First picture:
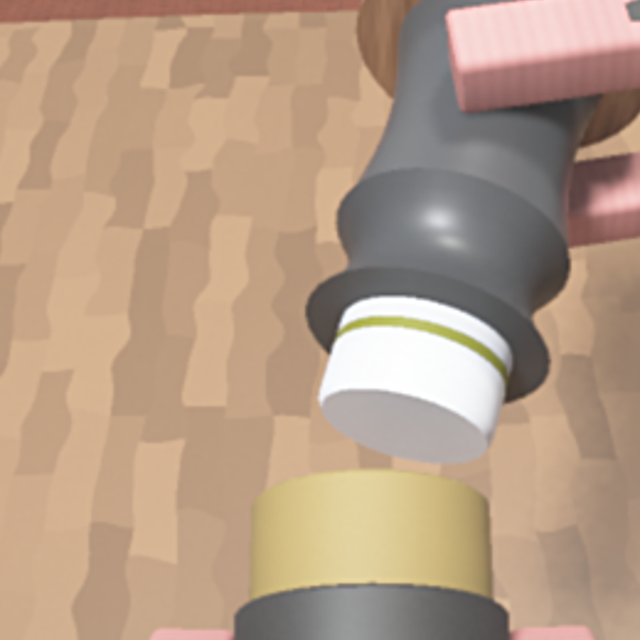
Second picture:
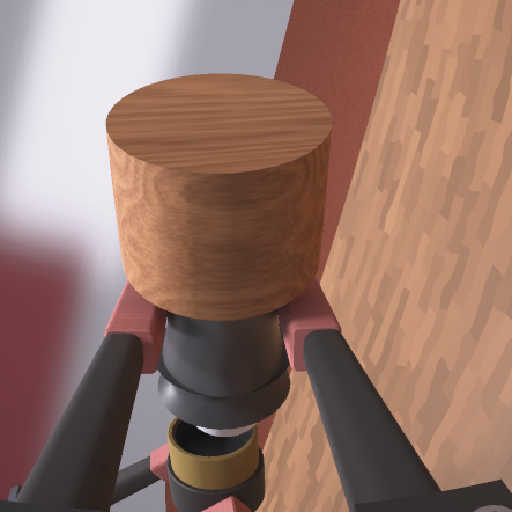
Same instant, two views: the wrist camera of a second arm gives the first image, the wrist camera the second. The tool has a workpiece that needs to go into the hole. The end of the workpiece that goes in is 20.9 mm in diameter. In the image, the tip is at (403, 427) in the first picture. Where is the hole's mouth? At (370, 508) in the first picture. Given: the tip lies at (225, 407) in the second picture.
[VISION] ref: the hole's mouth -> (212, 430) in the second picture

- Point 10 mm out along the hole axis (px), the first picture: (370, 424)
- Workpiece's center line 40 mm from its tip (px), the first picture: (477, 153)
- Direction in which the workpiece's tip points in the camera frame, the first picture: [-0.24, 0.82, -0.52]
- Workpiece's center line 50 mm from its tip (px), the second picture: (221, 273)
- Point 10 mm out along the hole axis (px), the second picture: (209, 404)
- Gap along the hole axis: 11.2 mm
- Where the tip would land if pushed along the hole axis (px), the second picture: (227, 437)
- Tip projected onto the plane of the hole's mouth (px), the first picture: (405, 519)

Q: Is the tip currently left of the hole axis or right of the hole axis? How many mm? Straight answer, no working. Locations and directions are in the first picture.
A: Right, 3.8 mm

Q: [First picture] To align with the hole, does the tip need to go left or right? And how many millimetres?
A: Left, 3.8 mm

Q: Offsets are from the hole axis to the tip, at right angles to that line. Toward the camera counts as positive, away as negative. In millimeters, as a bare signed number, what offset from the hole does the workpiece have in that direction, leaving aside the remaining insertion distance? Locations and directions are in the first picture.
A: -3.9

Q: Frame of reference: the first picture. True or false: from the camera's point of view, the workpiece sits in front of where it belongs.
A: False

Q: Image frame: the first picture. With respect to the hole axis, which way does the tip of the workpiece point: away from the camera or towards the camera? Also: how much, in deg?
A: Towards, 1°

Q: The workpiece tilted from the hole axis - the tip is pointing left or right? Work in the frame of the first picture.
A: Left

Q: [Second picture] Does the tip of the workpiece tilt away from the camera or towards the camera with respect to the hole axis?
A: Away

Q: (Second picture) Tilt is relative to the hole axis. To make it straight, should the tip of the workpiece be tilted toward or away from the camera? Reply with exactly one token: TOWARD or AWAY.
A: TOWARD
